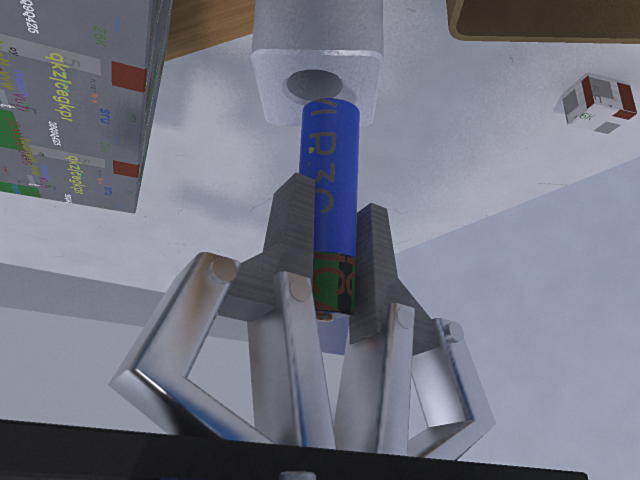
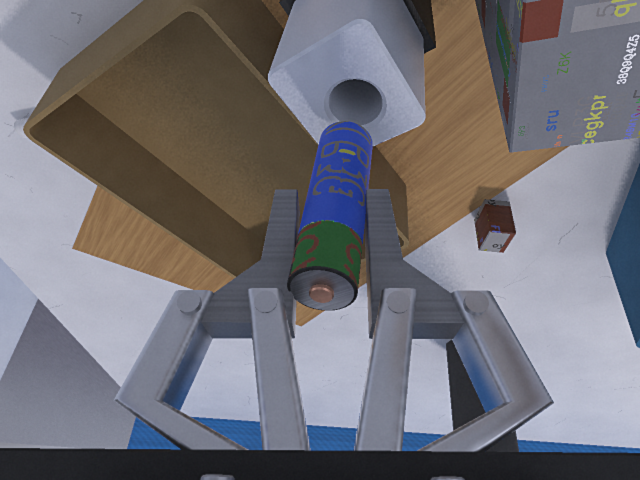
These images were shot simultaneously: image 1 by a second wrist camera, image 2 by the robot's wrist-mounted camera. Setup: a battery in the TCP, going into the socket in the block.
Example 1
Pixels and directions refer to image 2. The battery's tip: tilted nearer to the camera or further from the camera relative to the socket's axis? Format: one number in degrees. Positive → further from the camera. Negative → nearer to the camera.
3
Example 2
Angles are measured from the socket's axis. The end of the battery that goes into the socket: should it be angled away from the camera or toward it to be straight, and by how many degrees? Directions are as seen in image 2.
Toward the camera, 3°
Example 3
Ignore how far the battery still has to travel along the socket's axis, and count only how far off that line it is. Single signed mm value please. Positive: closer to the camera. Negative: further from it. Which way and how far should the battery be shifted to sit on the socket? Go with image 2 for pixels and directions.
5.9
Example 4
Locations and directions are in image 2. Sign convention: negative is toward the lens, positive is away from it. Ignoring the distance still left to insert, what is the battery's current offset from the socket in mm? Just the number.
5.9
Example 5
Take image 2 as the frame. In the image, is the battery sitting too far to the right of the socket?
No
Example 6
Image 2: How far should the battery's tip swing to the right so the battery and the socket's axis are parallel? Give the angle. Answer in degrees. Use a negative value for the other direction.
-1
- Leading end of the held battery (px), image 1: (331, 111)
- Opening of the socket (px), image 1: (314, 89)
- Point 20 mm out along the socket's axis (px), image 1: (312, 159)
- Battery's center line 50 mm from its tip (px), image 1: (321, 315)
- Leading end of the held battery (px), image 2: (346, 143)
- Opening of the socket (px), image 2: (355, 105)
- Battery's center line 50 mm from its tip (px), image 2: (321, 290)
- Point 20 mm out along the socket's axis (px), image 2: (348, 153)
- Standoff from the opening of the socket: 8.9 mm
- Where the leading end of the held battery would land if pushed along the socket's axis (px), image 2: (348, 123)
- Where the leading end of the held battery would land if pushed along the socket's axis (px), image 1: (331, 80)
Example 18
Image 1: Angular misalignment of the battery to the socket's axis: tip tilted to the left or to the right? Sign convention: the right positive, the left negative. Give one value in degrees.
1
